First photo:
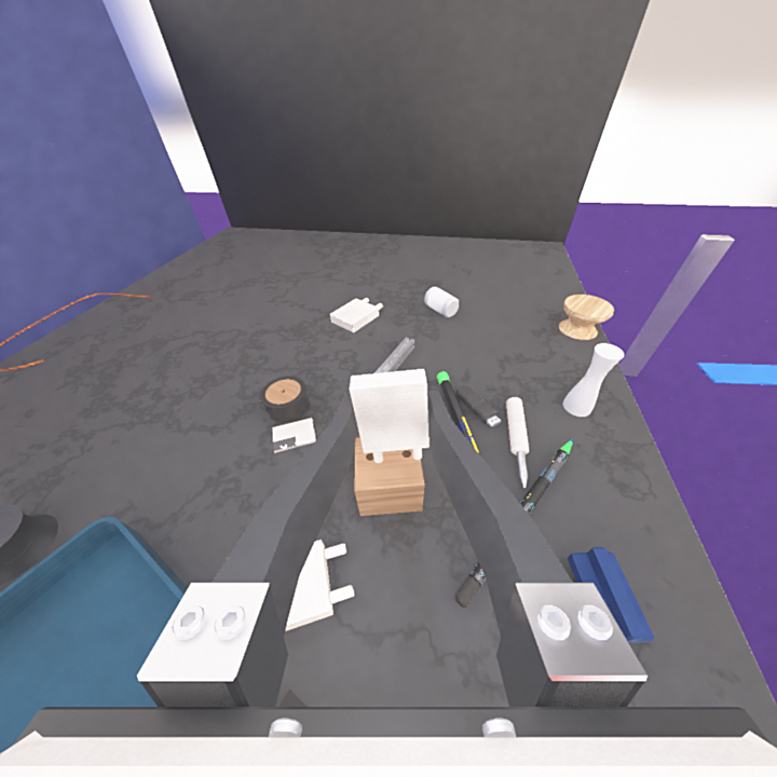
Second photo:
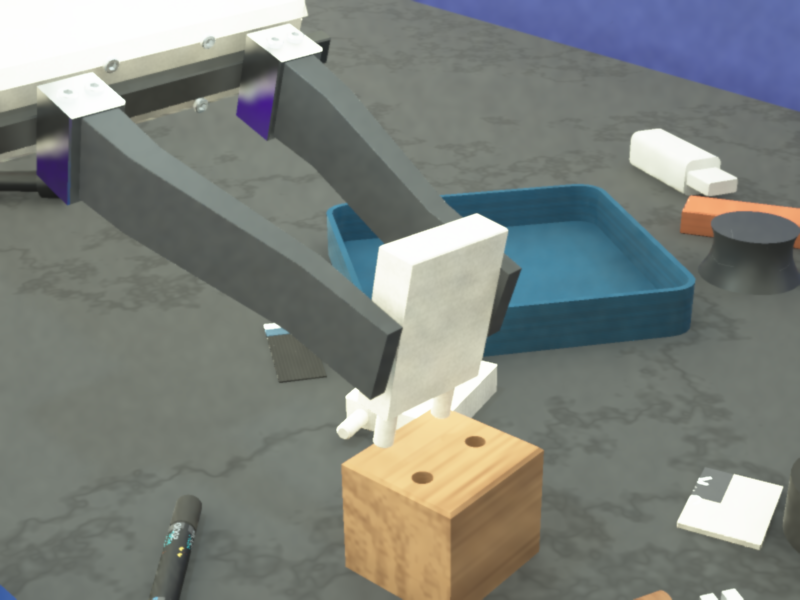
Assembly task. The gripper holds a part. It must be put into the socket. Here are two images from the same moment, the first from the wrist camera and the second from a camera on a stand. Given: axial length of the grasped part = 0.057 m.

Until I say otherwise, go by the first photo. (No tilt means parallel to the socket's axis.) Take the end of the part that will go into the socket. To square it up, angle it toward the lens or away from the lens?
Away from the lens
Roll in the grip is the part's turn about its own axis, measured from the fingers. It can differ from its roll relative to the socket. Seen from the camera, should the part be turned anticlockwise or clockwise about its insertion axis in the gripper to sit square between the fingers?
Clockwise
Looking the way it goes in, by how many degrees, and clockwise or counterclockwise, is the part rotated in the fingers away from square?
It's rotated 2° counterclockwise away from square.
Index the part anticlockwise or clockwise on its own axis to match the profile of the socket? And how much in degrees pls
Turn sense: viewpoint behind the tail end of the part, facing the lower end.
2 deg anticlockwise
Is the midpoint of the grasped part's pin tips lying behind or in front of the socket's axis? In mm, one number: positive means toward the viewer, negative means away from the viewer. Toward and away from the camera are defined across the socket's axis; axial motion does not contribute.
+8.3
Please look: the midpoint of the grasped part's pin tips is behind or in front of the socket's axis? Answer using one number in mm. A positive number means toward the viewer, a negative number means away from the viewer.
+8.3
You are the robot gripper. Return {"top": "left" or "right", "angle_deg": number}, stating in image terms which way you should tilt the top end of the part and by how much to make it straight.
{"top": "right", "angle_deg": 4}
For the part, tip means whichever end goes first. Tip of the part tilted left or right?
Right
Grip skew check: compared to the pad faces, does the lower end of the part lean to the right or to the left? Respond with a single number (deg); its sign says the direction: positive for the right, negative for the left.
+6
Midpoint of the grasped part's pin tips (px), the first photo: (398, 458)
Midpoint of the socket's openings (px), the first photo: (388, 455)
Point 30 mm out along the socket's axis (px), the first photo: (386, 425)
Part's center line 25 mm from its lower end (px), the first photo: (394, 427)
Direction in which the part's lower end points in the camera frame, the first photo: [0.10, 0.80, 0.60]
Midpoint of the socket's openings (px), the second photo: (449, 459)
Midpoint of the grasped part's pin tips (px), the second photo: (412, 428)
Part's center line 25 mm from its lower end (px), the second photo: (426, 349)
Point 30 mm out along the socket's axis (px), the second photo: (450, 361)
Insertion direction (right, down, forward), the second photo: [0.01, 0.90, 0.43]
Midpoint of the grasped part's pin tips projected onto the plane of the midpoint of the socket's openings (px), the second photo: (412, 456)
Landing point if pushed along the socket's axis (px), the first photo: (398, 466)
